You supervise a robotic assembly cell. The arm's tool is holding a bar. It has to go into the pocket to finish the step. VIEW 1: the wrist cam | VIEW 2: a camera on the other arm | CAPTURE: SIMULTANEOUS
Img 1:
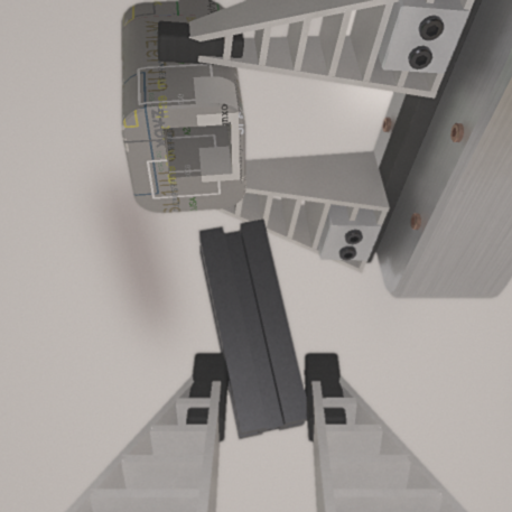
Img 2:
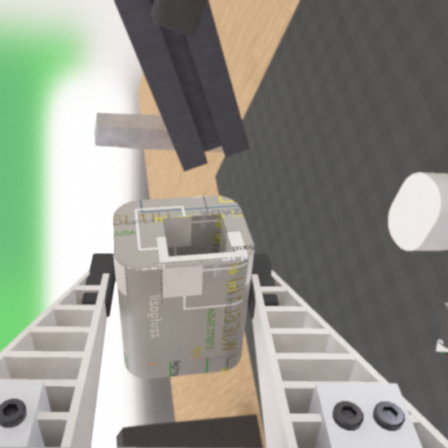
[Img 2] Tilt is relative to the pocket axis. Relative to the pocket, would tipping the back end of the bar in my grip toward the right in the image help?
Yes

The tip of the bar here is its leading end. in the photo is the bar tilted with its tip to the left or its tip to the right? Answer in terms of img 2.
right

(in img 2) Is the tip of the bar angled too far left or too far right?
Too far right

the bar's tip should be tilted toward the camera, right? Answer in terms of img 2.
yes

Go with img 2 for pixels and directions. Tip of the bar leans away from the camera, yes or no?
Yes

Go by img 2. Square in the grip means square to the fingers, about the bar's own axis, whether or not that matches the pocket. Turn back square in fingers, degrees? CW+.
-4°

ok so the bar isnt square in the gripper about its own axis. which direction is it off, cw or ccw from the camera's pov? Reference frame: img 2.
cw

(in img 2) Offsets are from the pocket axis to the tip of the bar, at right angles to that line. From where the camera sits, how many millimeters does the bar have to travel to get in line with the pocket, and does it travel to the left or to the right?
2.6 mm, to the left

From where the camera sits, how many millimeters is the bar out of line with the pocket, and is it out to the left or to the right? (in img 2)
2.6 mm, to the right

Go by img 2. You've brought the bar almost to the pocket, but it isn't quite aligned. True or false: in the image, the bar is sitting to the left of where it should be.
False

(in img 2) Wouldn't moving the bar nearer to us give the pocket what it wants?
No

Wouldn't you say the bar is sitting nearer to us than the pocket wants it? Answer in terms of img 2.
Yes
